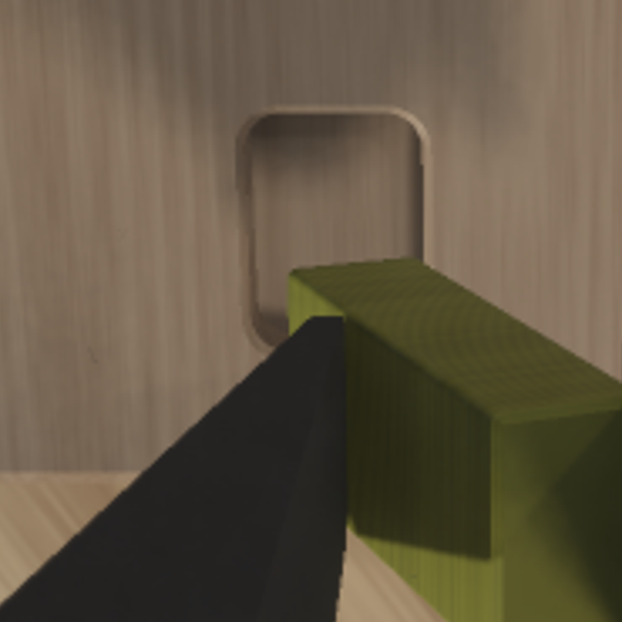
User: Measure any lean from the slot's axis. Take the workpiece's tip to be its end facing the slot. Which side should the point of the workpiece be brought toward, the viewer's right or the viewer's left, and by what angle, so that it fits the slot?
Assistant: The viewer's right, 23.7°
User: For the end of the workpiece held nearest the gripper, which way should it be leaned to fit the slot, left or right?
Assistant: left
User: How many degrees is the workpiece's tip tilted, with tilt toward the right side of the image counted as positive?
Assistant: -23.7°
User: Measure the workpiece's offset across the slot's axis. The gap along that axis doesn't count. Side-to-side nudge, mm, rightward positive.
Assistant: -3.4 mm
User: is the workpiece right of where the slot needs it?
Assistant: yes
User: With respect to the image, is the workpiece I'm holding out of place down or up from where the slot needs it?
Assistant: down
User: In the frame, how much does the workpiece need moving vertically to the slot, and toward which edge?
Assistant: 2.6 mm, toward the top edge
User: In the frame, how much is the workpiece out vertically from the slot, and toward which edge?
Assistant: 2.6 mm, toward the bottom edge
